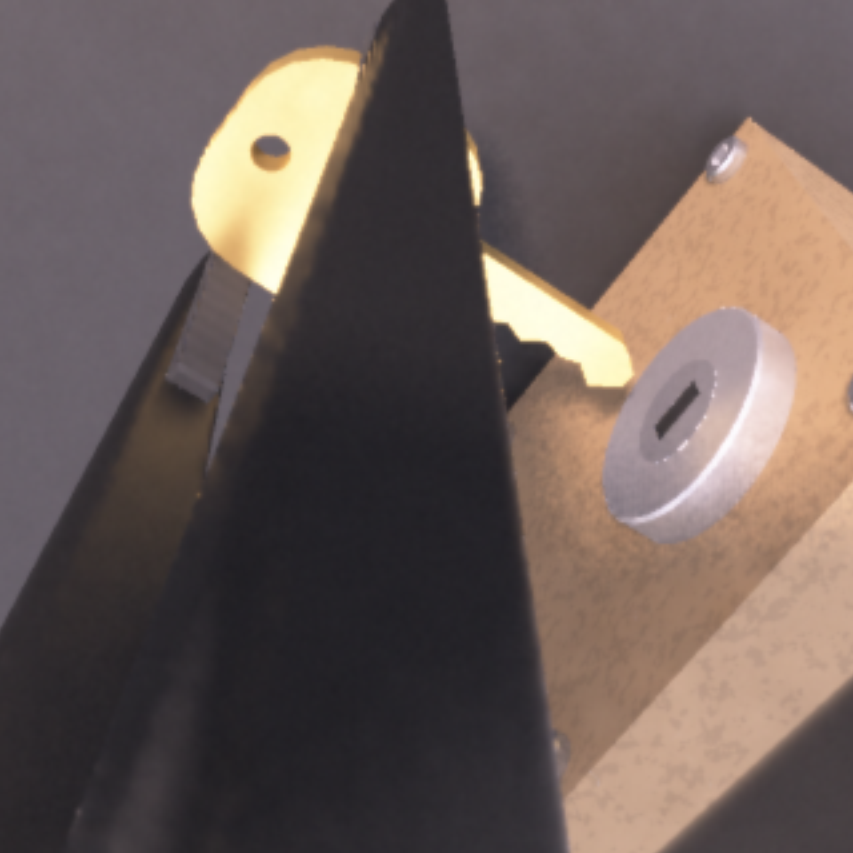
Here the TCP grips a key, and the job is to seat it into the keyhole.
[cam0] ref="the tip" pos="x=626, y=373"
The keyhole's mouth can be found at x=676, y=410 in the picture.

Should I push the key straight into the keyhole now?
No. Roll the key 6° anticlockwise, as seen from its back end. Shift the key 1.5 mm nearer to the camera. Then slide it straight in.
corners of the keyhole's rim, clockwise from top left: x=693, y=379, x=700, y=393, x=659, y=441, x=654, y=426
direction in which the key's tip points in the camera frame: [0.81, 0.54, 0.25]
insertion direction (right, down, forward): [0.81, 0.54, 0.25]
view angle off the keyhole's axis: 64°
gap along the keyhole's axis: 6.4 mm
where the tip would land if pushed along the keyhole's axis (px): x=673, y=404
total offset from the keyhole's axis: 1.5 mm
